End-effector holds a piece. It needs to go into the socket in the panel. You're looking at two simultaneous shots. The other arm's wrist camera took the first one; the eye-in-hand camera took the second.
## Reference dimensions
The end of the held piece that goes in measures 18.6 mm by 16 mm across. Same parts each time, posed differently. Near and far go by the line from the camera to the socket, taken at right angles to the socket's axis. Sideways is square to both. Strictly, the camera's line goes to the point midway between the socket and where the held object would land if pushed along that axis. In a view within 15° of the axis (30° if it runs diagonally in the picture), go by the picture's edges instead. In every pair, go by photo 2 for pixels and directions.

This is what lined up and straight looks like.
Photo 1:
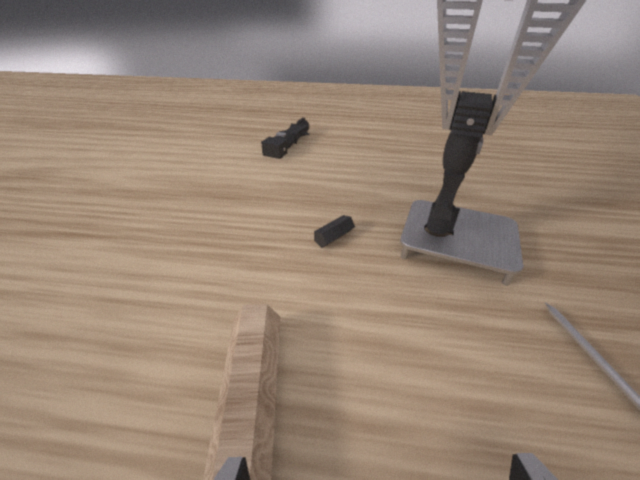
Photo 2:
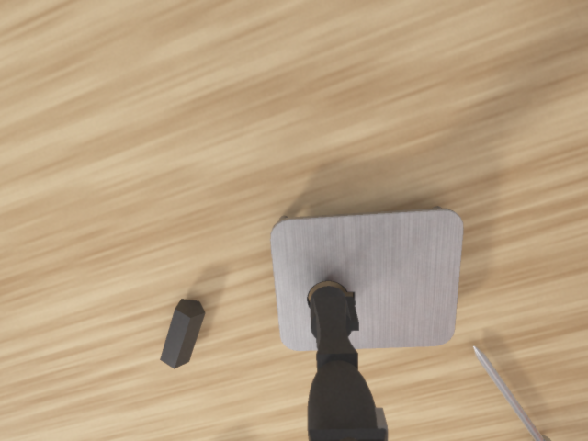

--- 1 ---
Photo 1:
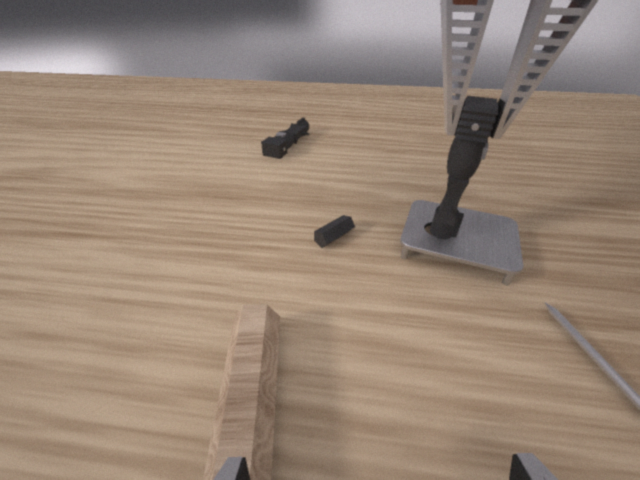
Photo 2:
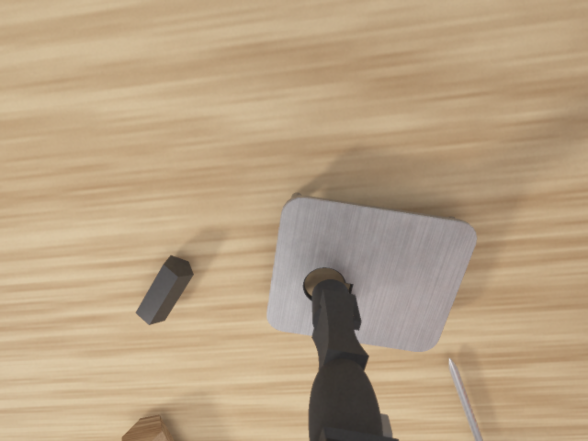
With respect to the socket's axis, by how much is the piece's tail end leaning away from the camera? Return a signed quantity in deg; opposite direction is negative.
0
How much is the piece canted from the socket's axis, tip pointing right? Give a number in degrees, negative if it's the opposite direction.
0

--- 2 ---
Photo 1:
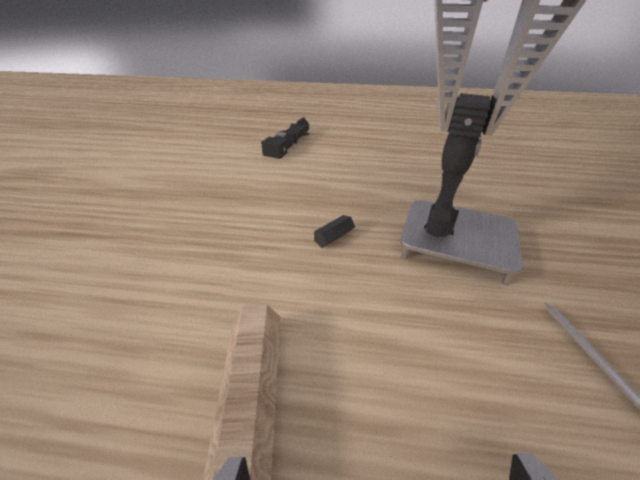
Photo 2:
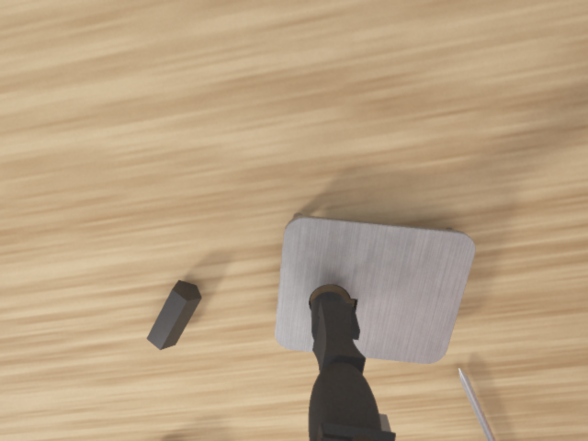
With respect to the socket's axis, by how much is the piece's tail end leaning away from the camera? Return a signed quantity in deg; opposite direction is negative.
-2

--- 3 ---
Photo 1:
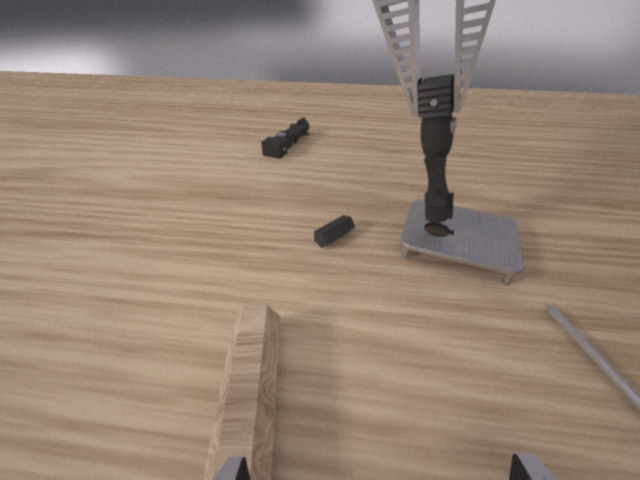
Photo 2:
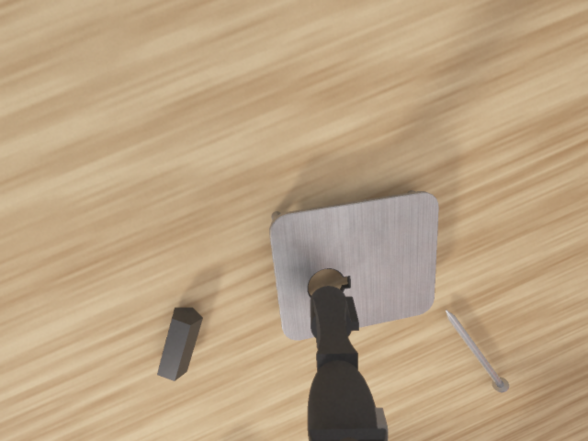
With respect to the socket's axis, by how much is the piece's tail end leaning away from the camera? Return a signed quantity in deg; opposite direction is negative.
-6
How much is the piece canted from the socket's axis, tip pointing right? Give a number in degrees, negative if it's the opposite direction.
+12

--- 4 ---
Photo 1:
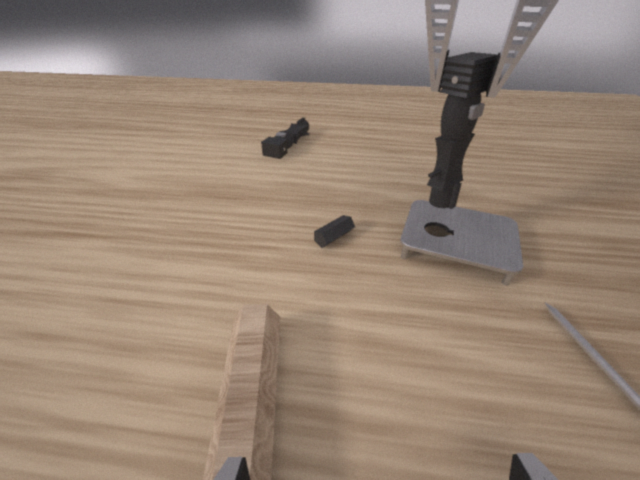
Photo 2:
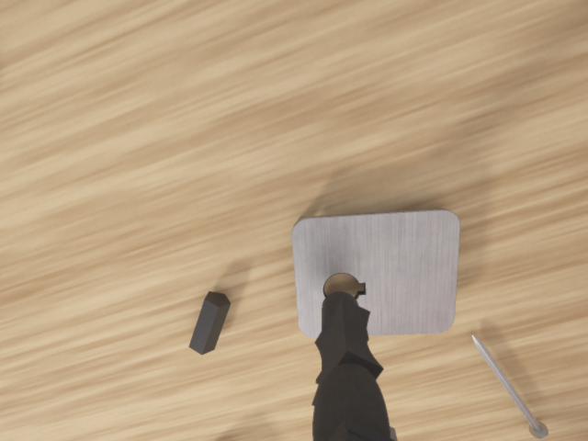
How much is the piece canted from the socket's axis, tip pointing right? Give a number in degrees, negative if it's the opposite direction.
+3
